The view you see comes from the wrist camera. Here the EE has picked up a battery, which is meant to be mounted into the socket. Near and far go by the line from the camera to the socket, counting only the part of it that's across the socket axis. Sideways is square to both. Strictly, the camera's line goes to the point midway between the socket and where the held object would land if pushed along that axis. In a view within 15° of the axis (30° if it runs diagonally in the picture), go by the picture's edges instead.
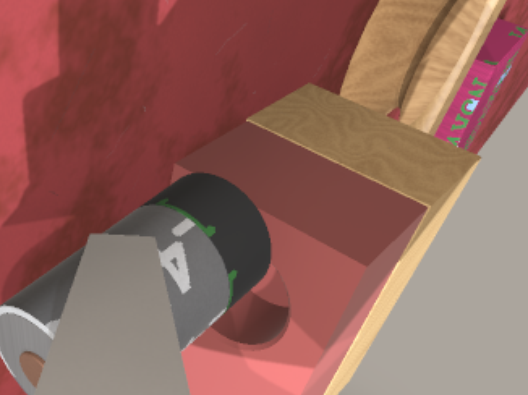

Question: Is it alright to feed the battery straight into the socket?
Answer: No. Tilt the battery's rear end 2° up in the image and 6° towards the camera, pivoting on its leading end. Shift the battery 15.8 mm down in the image and 20.2 mm away from the camera. Then slide it straight in.
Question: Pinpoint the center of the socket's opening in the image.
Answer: (231, 294)
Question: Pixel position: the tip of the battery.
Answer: (216, 233)
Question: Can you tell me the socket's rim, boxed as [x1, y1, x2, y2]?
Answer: [183, 239, 286, 346]
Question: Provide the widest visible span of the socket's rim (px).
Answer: 120 px
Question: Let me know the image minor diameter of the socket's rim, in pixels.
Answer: 87 px
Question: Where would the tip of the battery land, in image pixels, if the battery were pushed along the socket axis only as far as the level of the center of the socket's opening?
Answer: (241, 215)
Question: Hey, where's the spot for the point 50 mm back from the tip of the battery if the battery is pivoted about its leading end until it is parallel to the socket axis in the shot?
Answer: (81, 329)
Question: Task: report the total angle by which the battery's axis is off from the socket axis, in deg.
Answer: 6°
